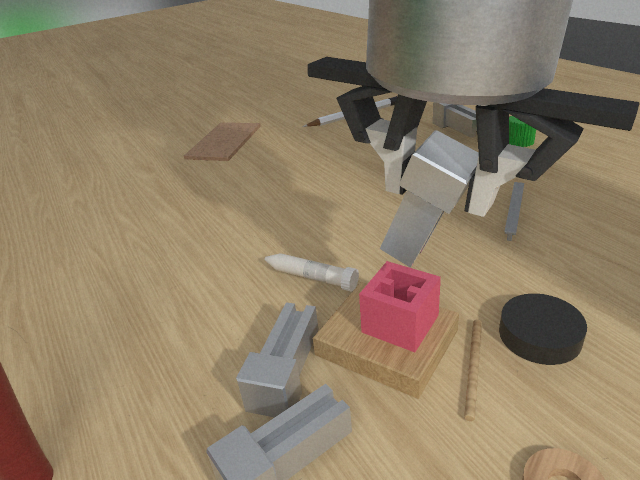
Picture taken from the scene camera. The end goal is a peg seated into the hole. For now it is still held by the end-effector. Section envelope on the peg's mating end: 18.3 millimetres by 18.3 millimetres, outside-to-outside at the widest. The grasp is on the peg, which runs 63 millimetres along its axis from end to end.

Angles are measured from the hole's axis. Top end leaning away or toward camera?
toward
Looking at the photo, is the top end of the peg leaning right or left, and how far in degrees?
Right, 19°
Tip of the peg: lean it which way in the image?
Right
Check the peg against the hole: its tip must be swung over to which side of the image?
Right
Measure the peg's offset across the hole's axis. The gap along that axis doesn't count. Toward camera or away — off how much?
7.3 mm away from the camera.
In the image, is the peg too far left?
No
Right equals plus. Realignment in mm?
-1.1 mm
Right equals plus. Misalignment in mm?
1.1 mm
